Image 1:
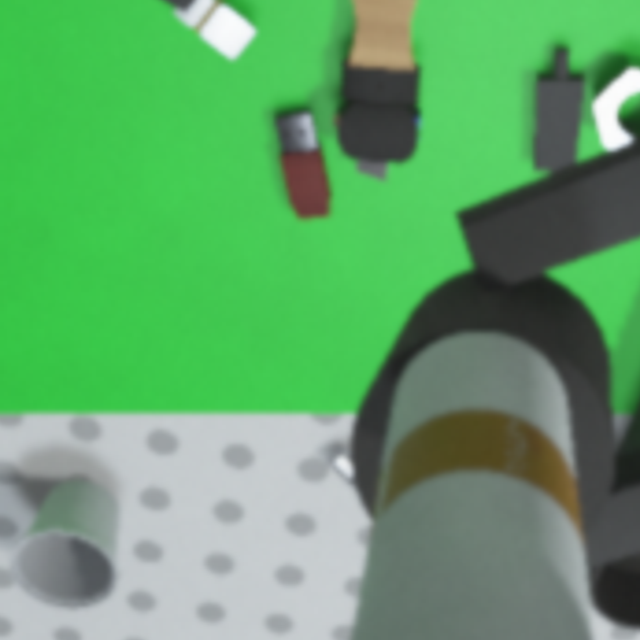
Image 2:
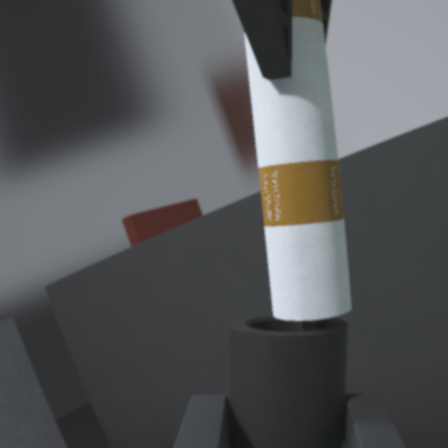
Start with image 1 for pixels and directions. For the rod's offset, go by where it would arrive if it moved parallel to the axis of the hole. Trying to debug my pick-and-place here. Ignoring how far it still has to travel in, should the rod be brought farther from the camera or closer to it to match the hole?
Farther
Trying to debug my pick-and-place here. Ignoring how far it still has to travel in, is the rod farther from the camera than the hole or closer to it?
Closer
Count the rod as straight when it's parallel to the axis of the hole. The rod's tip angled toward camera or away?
toward
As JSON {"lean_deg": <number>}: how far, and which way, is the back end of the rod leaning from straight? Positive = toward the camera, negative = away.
{"lean_deg": -4}
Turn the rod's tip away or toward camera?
away
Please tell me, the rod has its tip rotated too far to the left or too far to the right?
Too far to the left.
